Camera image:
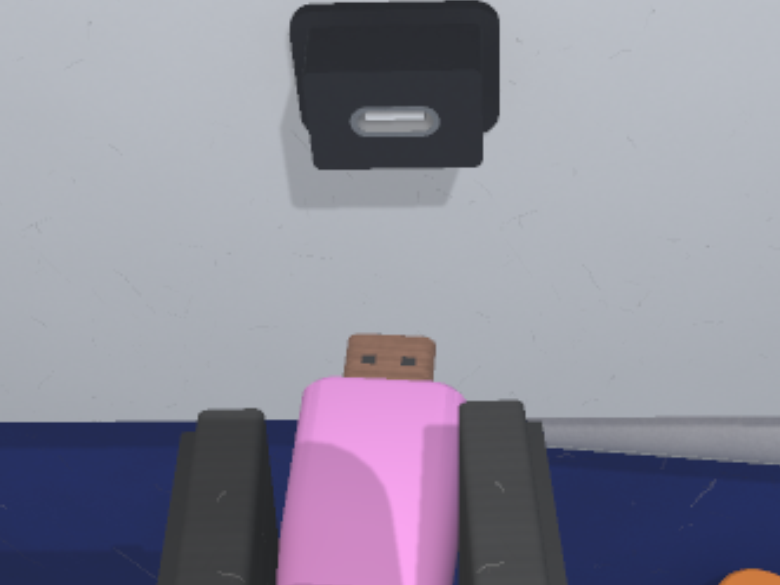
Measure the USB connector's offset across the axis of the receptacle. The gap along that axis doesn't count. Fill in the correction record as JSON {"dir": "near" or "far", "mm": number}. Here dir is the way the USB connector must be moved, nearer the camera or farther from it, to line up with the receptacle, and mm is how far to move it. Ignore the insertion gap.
{"dir": "far", "mm": 5.3}

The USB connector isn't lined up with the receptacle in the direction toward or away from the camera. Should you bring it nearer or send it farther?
Farther

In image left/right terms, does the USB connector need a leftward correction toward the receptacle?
Yes

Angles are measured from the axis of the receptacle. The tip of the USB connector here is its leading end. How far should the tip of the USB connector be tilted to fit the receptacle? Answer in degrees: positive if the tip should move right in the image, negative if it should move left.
-3°

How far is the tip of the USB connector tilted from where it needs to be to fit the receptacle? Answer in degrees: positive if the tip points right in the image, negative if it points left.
+3°
